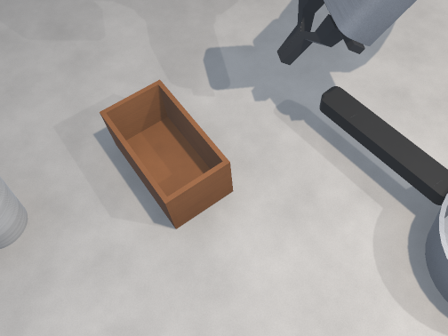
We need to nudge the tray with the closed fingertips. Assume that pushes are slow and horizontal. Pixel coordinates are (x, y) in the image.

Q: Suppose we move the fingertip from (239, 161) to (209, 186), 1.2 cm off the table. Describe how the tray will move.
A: It slides, and turns clockwise by about 15° (seen from above).
